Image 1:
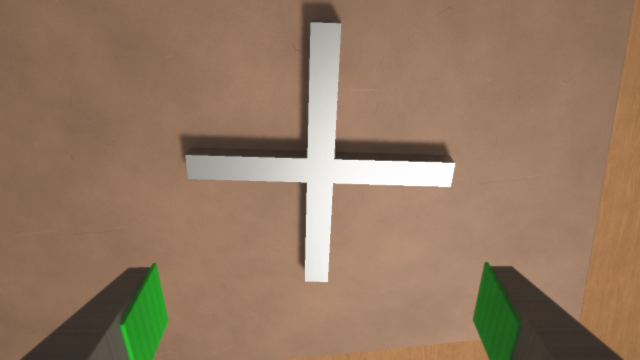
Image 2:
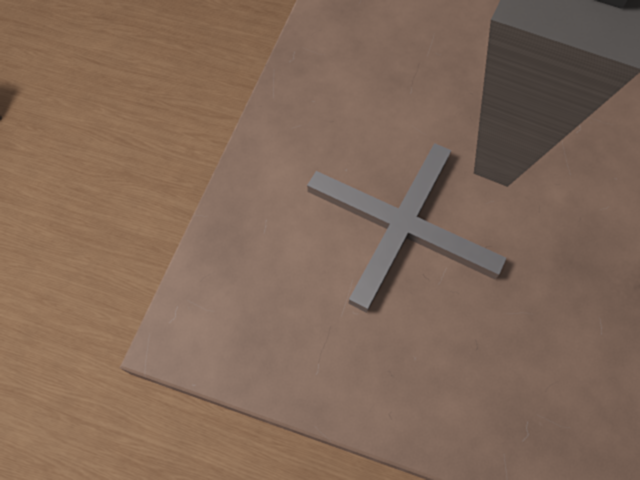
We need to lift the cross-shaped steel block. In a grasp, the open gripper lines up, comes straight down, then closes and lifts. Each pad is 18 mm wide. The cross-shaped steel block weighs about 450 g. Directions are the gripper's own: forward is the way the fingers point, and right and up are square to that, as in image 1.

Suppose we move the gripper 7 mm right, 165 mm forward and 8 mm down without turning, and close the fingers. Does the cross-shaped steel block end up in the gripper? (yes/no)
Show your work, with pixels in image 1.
Open fingertips: (267, 108) and (395, 107)
Their height above the table: 5 mm
Way in: clear.
The fingers overlap it by 6 mm from their tips.
Width at the pads: 16 mm
Once gripped, the pads press on it head-on.
Weight: about 450 g
Center of mass: (320, 167), 37 mm horizontally from the middle of where it's gripped
The pads can hold that.
Answer: yes
